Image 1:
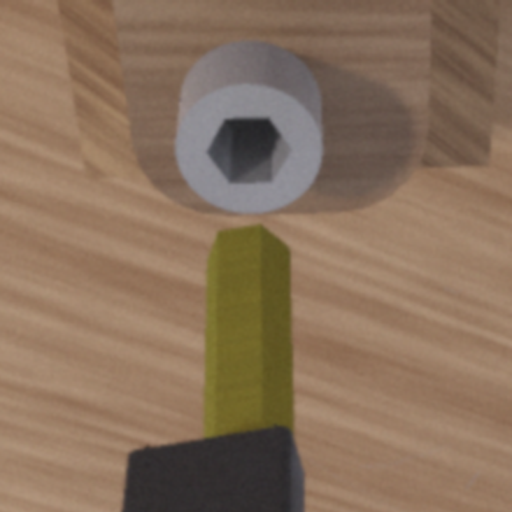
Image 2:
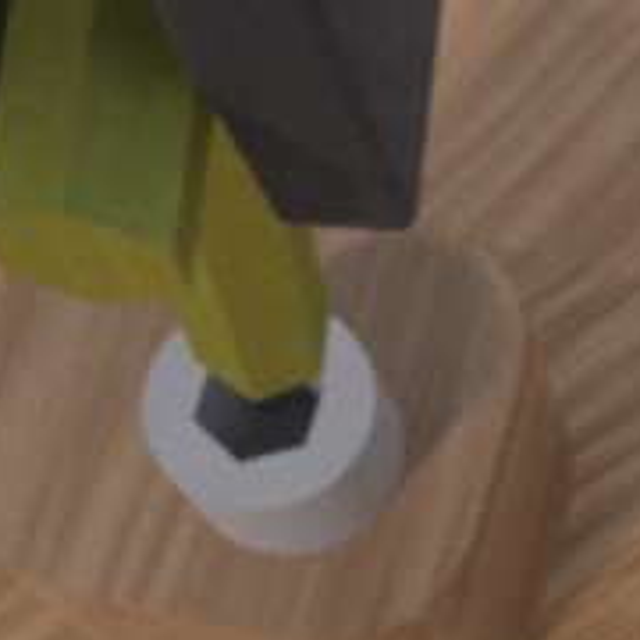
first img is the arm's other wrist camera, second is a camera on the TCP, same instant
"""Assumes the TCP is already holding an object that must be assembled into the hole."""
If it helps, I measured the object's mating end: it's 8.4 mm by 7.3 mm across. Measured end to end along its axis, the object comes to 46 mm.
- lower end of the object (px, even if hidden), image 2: [264, 338]
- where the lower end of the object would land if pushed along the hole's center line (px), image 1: [250, 182]
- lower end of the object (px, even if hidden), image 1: [248, 250]
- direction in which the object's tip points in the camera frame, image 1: [-0.02, -0.83, 0.55]
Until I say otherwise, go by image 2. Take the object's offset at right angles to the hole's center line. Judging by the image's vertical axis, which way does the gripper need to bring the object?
Up
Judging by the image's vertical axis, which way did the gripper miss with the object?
Down
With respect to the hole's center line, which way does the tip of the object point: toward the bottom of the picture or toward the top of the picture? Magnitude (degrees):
up, 1 degree
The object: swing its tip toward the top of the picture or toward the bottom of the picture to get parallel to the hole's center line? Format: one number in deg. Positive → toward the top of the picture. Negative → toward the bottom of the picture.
-1
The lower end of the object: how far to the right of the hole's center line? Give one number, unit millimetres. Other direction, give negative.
3.6
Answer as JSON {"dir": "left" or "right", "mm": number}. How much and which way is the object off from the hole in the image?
{"dir": "right", "mm": 3.6}
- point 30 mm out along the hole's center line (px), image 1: [241, 340]
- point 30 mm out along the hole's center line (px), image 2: [93, 166]
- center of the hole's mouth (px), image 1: [248, 151]
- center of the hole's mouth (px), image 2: [258, 401]
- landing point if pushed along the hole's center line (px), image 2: [314, 415]
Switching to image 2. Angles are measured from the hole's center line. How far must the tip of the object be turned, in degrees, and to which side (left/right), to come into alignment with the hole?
9 degrees, right
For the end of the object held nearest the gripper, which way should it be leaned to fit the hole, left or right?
left
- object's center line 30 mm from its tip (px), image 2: [182, 78]
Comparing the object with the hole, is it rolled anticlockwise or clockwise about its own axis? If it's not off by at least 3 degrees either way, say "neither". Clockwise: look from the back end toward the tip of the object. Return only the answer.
anticlockwise
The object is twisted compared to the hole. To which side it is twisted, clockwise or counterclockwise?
Counterclockwise
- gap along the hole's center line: 11.6 mm
